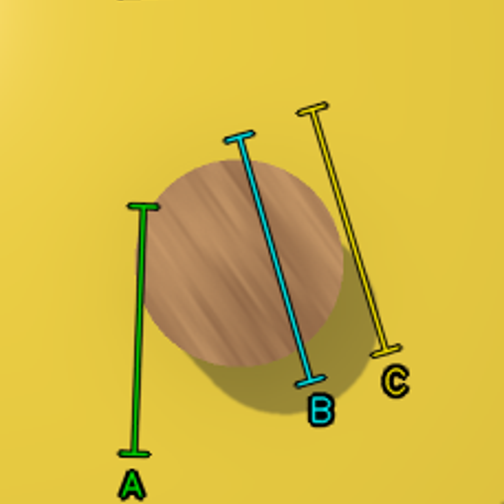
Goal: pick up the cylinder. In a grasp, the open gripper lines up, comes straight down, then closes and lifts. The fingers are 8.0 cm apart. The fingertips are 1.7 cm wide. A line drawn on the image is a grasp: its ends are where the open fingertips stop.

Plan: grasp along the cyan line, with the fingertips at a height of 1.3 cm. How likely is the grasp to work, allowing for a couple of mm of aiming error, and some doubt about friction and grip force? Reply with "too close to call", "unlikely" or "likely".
likely
